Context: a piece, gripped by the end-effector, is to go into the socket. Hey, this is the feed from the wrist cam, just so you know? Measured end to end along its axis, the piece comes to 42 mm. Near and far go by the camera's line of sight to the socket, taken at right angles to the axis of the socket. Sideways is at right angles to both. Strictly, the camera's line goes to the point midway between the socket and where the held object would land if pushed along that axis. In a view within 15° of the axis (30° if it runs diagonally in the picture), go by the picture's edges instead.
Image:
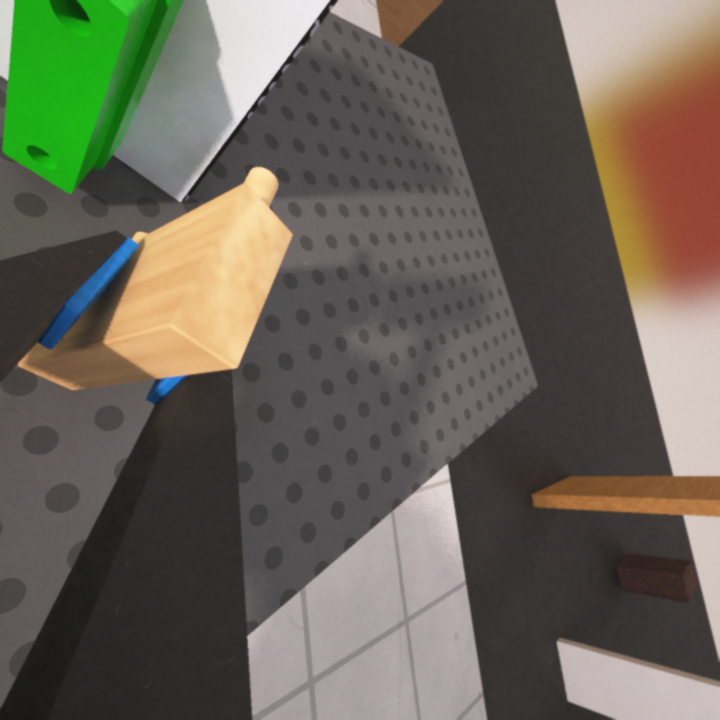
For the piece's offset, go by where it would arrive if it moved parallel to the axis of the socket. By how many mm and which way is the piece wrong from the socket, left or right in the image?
33.6 mm right
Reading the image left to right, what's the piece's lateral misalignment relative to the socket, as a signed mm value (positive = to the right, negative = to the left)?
+33.6 mm
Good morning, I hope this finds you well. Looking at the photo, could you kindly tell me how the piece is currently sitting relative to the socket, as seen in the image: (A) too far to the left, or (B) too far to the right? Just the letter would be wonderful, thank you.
B
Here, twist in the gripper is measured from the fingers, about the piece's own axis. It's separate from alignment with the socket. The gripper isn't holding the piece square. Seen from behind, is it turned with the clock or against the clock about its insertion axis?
It's turned with the clock.
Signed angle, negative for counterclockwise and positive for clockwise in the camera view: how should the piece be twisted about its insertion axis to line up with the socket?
-13°
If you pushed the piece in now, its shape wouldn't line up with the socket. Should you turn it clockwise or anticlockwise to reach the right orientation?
Turn it anticlockwise.
